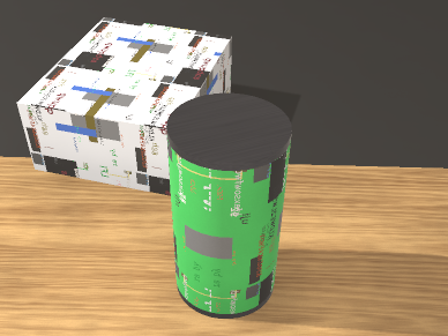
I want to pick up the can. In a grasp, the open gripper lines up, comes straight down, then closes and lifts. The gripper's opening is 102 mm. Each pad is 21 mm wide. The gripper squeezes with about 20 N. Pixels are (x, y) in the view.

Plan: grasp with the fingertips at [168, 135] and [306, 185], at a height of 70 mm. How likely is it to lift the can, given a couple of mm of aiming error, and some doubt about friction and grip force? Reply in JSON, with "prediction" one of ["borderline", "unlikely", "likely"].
{"prediction": "unlikely"}
